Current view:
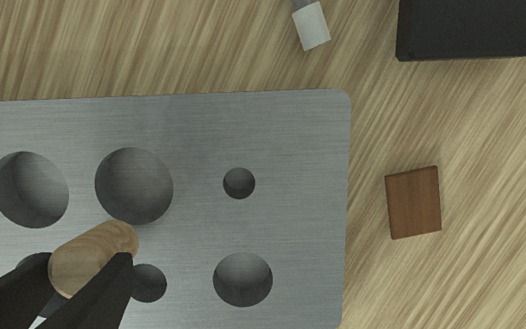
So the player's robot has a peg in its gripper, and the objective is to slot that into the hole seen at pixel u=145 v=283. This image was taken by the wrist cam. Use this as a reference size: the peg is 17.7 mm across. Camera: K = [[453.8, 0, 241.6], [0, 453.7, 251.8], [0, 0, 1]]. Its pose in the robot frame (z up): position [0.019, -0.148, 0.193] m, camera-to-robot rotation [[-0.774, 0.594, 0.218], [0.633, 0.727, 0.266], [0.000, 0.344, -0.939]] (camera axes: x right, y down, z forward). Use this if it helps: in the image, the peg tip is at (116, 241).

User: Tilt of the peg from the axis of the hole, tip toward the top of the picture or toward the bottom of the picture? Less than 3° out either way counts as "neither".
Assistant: Down

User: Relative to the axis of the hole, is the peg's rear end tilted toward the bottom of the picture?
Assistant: No

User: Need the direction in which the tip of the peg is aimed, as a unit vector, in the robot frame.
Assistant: [0.10, 0.09, -0.99]

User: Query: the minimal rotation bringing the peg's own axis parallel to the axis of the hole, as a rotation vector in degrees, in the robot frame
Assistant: [-5, 6, 0]

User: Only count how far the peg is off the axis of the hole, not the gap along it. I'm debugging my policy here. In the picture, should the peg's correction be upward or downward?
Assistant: Downward

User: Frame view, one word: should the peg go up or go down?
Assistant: down

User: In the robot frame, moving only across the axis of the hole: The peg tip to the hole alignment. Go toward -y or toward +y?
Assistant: +y
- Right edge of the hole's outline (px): (166, 283)
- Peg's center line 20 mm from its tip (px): (101, 253)
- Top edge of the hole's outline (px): (143, 263)
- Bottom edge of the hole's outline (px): (147, 302)
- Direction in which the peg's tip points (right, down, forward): [-0.02, -0.22, 0.98]
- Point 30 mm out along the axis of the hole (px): (128, 317)
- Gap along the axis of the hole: 11 mm
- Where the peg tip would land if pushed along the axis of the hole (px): (123, 232)
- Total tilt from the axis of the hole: 7°
